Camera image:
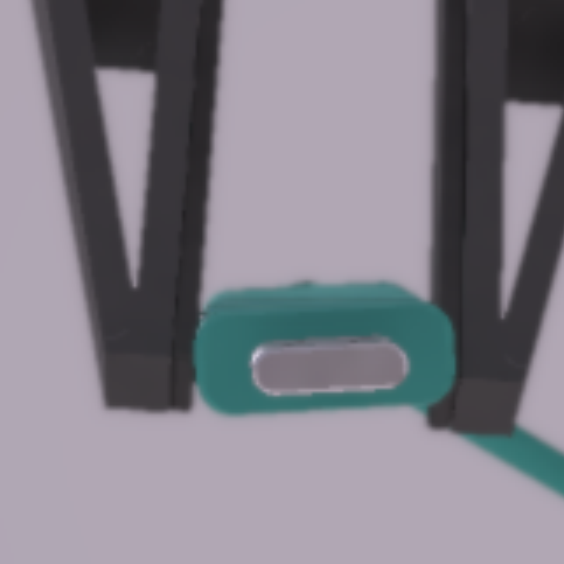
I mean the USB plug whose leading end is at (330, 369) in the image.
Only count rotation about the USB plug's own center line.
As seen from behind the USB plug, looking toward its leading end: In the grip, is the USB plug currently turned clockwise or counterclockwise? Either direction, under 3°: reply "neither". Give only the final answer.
Clockwise
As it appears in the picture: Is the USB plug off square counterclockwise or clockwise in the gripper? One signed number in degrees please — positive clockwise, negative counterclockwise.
-7
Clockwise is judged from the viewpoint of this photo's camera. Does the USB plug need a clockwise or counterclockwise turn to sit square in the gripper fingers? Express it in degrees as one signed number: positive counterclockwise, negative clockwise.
-7
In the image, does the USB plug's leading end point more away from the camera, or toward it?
Toward
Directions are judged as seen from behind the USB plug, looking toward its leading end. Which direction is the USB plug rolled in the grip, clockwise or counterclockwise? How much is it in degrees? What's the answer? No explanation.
7° clockwise
